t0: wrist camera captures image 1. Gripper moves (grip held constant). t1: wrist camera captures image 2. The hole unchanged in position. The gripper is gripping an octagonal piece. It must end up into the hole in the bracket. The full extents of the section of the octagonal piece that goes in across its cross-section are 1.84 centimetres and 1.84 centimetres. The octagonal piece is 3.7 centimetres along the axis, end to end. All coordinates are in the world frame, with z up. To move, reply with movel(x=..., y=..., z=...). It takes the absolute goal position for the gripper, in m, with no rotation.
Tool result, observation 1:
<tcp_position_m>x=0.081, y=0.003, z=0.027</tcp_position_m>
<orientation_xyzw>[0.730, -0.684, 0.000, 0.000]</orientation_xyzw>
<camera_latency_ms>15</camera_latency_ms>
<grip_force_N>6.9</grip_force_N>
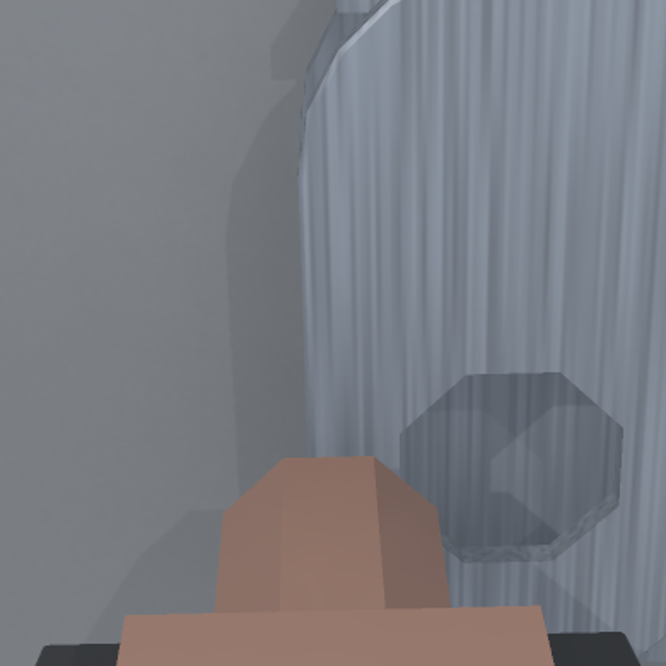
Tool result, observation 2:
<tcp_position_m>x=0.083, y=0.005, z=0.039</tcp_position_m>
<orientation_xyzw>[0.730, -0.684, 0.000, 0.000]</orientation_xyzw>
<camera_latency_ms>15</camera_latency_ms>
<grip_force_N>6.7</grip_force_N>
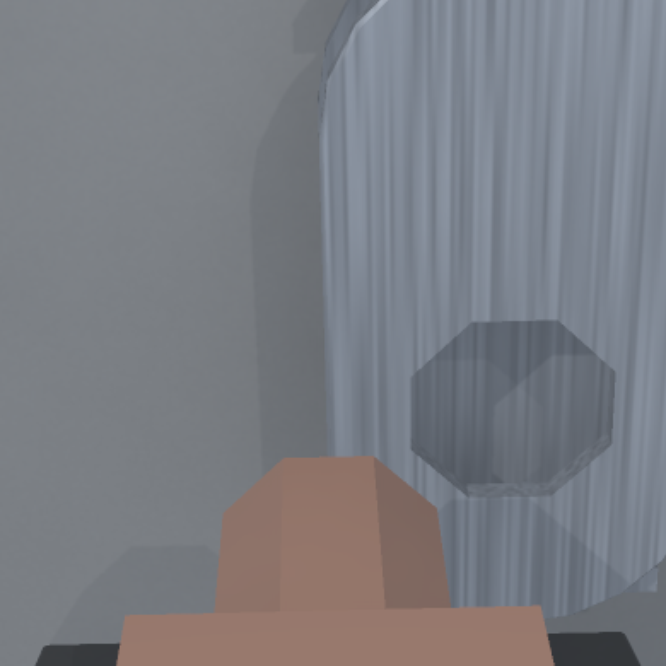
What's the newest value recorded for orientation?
[0.730, -0.684, 0.000, 0.000]
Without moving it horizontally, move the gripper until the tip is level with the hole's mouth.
movel(x=0.083, y=0.005, z=0.022)
